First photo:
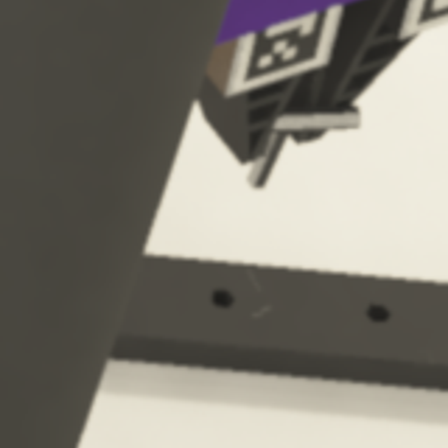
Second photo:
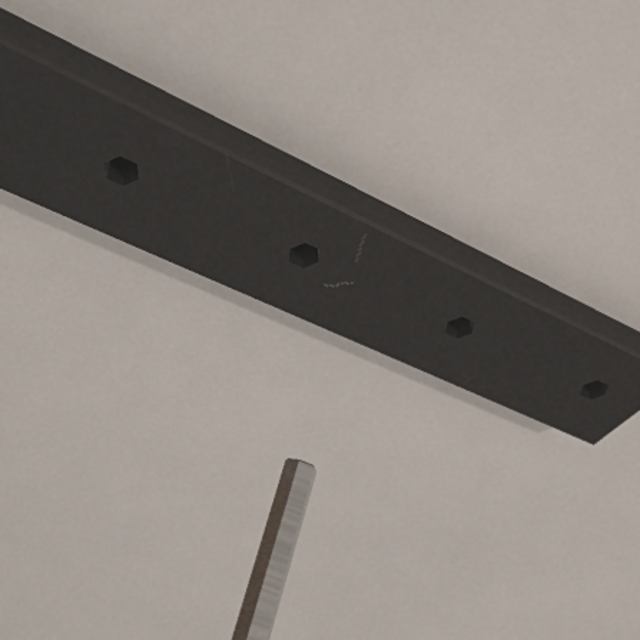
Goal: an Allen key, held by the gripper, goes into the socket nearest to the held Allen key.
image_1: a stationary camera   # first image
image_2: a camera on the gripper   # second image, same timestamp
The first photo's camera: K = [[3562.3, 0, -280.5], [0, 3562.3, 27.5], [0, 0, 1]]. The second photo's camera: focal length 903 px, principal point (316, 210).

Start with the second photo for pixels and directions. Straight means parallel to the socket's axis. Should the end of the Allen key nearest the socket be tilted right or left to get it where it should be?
left
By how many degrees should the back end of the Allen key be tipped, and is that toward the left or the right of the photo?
18°, toward the right.
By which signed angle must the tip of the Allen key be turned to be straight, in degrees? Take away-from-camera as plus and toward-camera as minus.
+22°
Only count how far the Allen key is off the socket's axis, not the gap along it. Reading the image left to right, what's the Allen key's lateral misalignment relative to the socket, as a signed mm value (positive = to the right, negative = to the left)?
-0.8 mm
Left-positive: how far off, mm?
0.8 mm
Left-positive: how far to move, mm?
-0.8 mm
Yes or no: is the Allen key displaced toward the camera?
No
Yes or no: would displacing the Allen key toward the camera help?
Yes
